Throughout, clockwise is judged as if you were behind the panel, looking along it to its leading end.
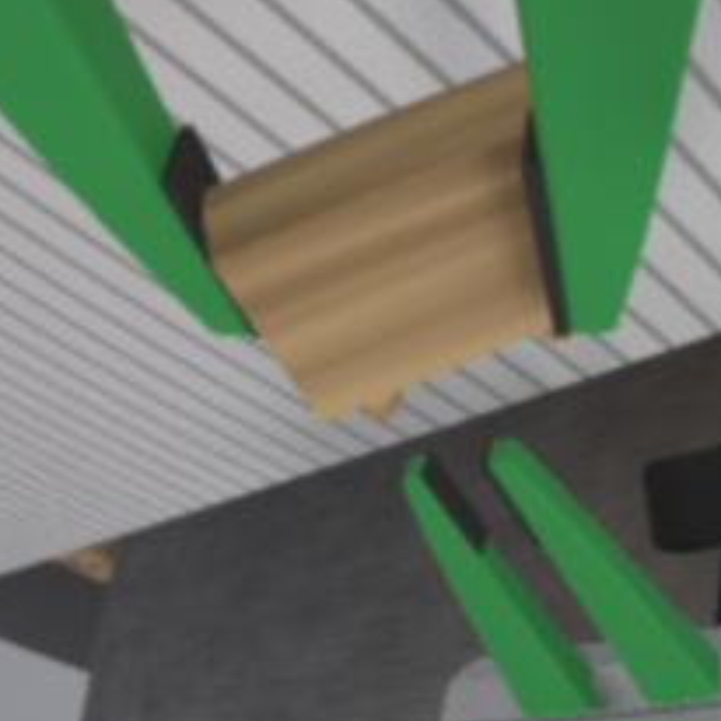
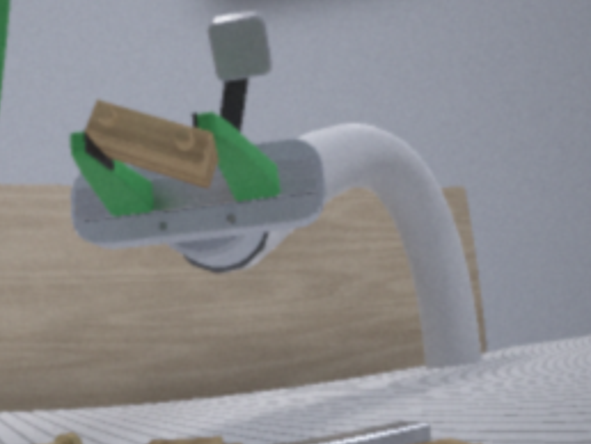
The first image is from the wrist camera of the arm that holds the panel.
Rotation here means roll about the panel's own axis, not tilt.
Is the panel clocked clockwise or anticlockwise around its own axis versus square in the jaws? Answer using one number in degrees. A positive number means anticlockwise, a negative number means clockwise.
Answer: +24
